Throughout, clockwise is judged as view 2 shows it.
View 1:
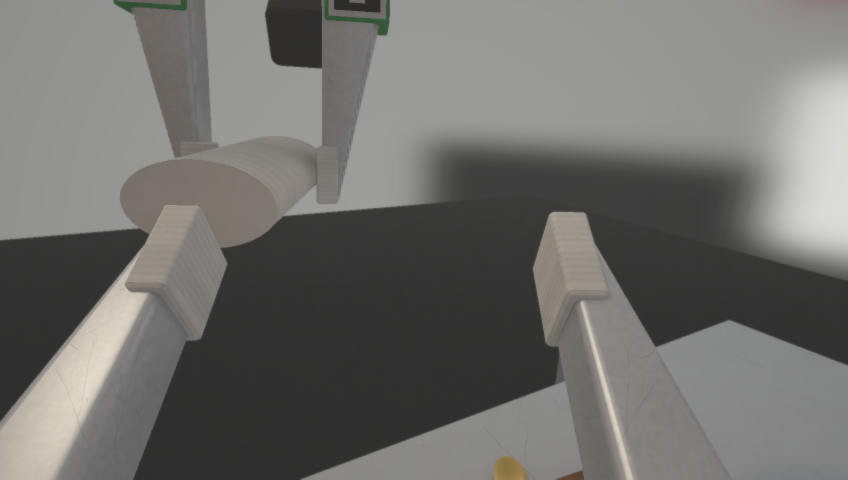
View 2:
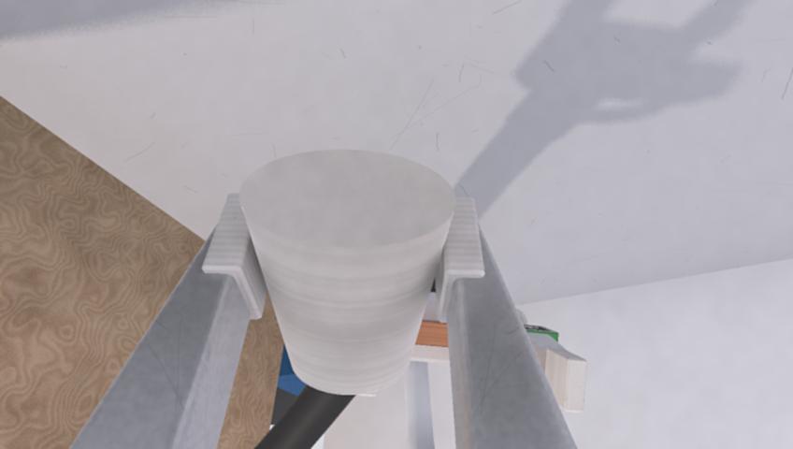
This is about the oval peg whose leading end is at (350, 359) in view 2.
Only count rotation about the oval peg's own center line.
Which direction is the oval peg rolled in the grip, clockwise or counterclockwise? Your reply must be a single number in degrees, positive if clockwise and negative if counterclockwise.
-2
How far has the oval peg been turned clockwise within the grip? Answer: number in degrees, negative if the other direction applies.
-2
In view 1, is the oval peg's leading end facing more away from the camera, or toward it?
toward
